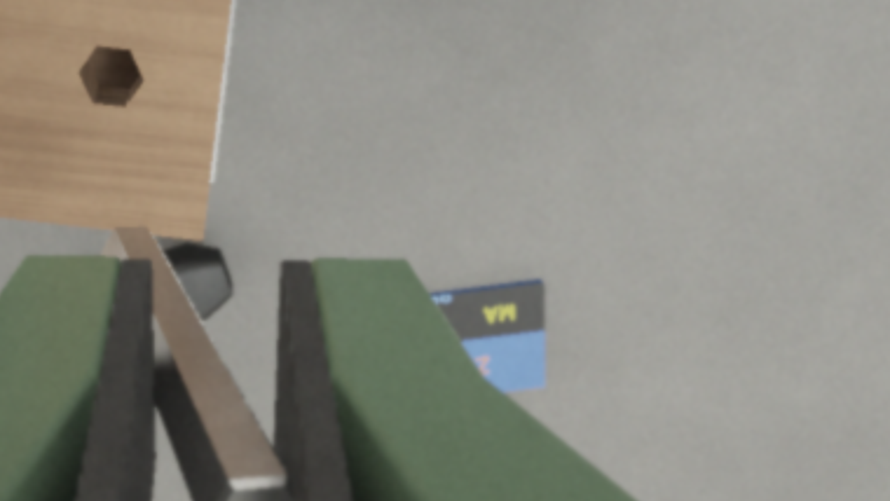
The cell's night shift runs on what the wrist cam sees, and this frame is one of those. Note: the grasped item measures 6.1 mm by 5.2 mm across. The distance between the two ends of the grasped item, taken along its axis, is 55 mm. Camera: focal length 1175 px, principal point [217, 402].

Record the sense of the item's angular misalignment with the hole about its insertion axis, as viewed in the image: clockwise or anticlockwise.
anticlockwise
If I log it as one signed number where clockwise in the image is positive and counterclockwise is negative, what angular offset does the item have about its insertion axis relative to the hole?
-6°
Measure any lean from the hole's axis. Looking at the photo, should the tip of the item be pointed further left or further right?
It should be pointed further right.
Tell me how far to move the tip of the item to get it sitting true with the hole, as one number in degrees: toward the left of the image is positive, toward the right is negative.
-9°
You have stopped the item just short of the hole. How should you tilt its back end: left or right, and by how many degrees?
Left, 9°
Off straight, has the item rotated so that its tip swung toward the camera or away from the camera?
Away from the camera
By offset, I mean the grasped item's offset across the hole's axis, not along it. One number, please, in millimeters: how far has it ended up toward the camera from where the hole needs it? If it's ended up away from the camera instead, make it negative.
-11.1 mm
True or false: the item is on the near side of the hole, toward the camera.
False
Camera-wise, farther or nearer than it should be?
Farther
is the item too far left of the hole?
no
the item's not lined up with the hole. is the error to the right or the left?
to the right
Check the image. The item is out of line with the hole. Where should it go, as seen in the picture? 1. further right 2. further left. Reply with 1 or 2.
2
